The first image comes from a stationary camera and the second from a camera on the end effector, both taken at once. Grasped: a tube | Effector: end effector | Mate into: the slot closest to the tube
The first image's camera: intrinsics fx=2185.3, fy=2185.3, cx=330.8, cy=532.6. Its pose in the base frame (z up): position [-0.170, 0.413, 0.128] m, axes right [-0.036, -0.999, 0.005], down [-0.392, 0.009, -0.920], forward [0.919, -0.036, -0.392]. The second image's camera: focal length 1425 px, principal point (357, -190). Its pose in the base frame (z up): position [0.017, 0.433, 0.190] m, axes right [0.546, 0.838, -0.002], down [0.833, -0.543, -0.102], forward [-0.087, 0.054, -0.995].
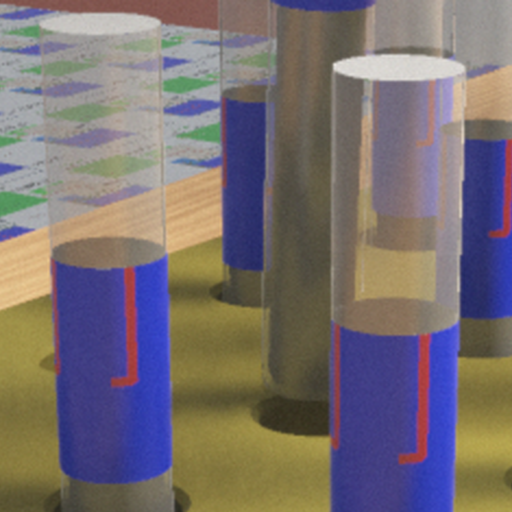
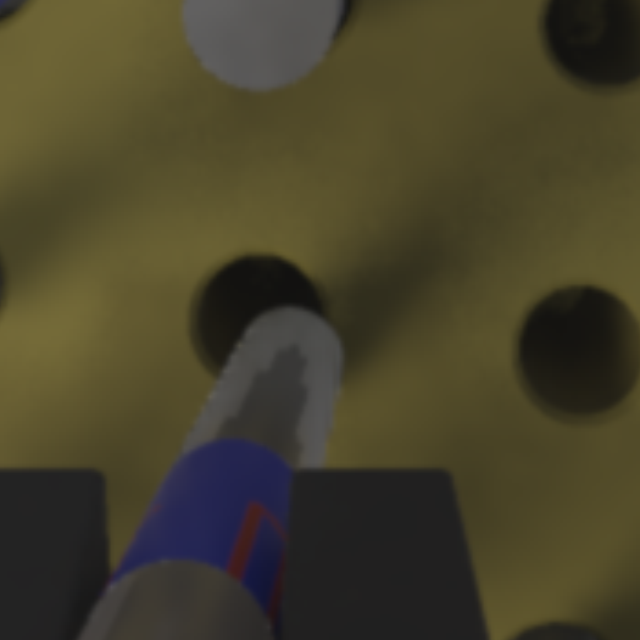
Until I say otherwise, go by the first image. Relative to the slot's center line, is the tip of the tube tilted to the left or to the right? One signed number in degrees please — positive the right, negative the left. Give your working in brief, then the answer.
Tip at (309, 384)
30 mm back along its center line: (319, 99)
If it were straight, that would be at (309, 96)
The difference has a component of 9.3 px to the right
At about 10.16 px/mm, that's 9.3 / 10.16 = 0.9 mm
Its tail end leans asin(0.9 / 30) = 2° that way, so its tip points to the left
=> -2

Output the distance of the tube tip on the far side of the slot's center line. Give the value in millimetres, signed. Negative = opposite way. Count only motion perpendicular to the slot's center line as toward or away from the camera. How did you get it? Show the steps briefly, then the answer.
The first image: tip at (309, 384), slot at (316, 413)
The second image: tip at (290, 362), slot at (259, 320)
Let g be the gap along the axis, d the offset away from the first image's camera, and s the offset to the right in the first image
s ≈ -0.8 mm
In the first image it looks 3.0 mm out along the axis: 0.94 g + 0.34 d = 3.0
In the second image it looks 3.8 mm across the axis (right is positive): 0.73 d - 0.68 s = 3.8
Solving: g = 1.6 mm, d = 4.5 mm
=> +4.5

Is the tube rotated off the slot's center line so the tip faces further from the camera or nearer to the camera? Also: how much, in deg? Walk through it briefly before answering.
If it were straight, the tube would be seen about 71° from end-on
It's seen about 68° from end-on
Its tail end leans 71 - 68 = 3° nearer to the camera, so its tip points further from the camera
=> Further, 3 deg
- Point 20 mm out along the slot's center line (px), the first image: (317, 223)
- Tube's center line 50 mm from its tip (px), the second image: (206, 586)
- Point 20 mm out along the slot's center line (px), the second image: (242, 382)
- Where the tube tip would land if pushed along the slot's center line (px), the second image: (291, 357)
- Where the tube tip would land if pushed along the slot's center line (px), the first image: (309, 398)

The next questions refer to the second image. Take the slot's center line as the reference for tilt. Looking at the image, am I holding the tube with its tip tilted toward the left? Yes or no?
No

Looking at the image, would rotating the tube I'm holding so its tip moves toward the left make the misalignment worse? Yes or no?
No
